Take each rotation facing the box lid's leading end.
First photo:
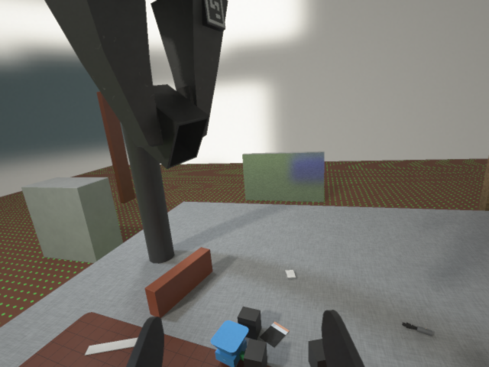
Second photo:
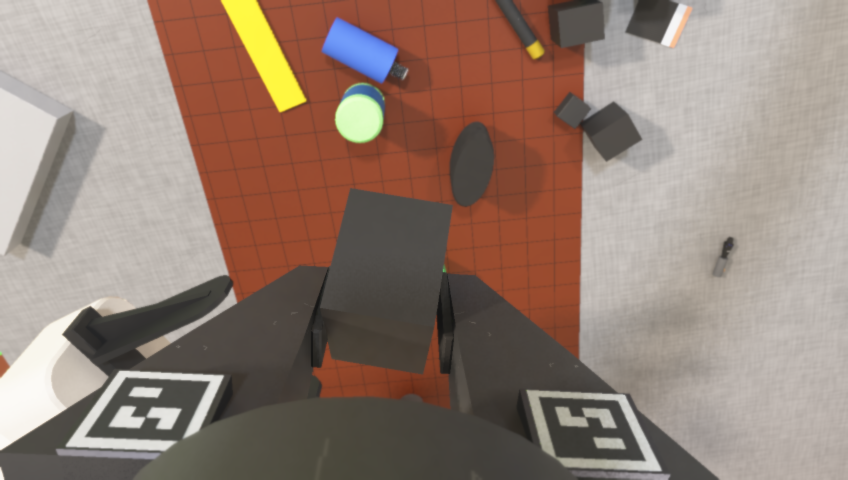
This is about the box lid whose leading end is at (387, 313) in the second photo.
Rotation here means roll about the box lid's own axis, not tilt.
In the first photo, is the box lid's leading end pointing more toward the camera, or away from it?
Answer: toward
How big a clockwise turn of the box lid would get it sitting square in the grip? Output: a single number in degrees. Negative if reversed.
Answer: 7
